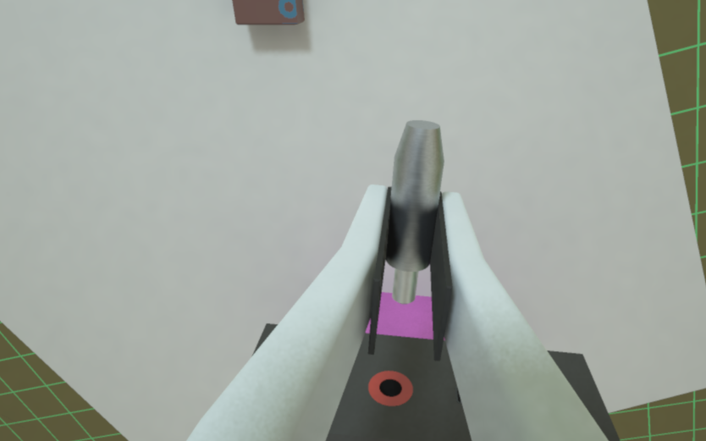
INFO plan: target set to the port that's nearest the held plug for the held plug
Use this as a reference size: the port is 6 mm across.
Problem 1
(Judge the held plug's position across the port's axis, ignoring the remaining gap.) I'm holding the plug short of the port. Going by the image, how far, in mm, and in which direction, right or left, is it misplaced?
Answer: 0.7 mm, right
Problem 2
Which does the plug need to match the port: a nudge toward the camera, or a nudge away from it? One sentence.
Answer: It needs a nudge toward the camera.
